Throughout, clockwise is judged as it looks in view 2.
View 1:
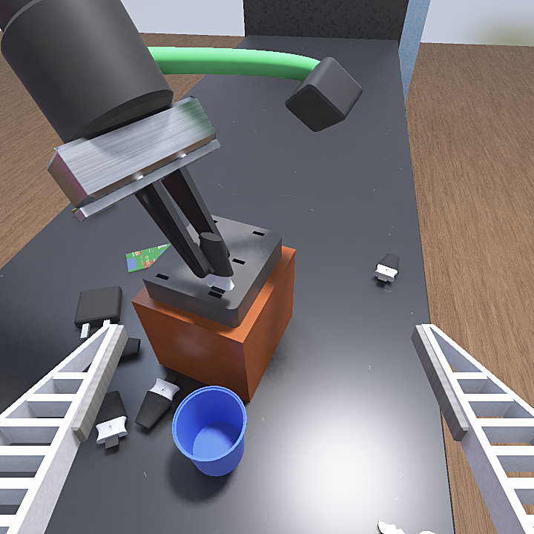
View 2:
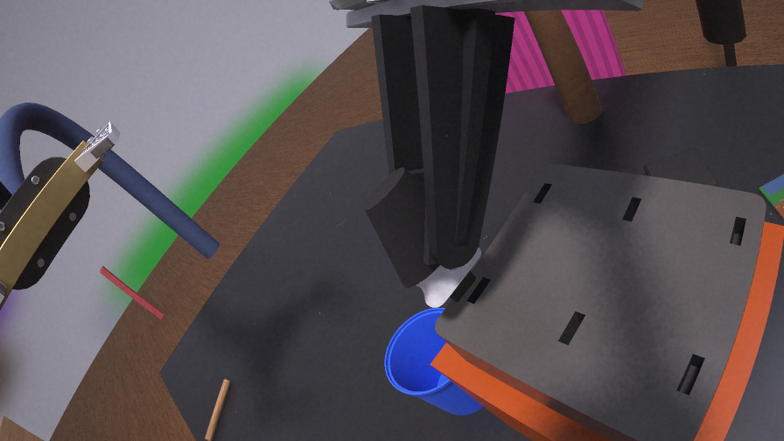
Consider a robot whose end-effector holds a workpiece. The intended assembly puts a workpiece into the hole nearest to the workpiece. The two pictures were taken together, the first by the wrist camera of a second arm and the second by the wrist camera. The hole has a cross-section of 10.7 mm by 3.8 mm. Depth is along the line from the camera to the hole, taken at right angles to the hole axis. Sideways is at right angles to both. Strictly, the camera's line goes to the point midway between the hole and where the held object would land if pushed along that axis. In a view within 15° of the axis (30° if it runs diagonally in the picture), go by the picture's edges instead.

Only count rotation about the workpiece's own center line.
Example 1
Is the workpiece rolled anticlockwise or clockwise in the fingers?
anticlockwise

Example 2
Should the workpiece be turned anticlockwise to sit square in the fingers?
no
